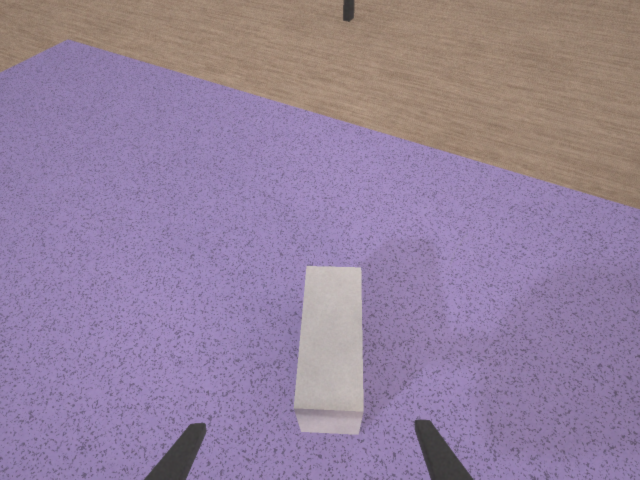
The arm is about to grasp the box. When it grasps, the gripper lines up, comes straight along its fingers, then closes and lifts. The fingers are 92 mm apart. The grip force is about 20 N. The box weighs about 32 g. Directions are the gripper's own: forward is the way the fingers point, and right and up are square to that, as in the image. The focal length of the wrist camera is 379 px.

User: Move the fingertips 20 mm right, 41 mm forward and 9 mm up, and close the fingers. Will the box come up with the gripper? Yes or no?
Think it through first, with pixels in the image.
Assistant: Open fingertips: (265, 361) and (435, 357)
Their height above the table: 34 mm
Way in: clear.
The fingers overlap it by 27 mm from their tips.
Width at the pads: 33 mm
Once gripped, the pads press on it head-on.
Weight: about 32 g
Center of mass: (331, 347)
The pads can hold that.
Answer: Yes
